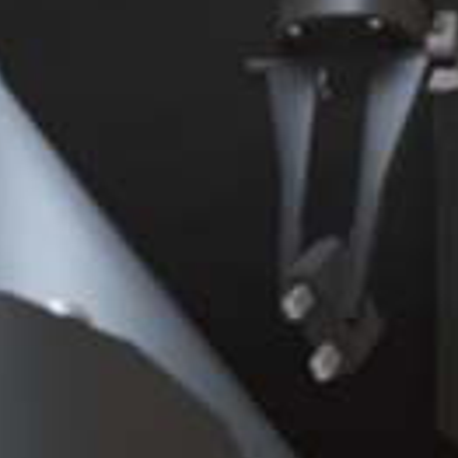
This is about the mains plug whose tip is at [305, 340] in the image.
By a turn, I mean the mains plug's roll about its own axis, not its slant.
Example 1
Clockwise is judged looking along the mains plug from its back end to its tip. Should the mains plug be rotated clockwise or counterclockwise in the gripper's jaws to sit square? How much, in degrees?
counterclockwise, 18 degrees
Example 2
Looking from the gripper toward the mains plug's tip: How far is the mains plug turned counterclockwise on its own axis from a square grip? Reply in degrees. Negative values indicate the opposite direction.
-18
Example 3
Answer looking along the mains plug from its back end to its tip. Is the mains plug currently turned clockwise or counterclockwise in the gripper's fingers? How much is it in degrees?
clockwise, 18 degrees
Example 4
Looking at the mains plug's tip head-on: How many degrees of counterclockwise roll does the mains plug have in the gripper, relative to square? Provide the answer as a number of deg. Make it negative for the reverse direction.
+18
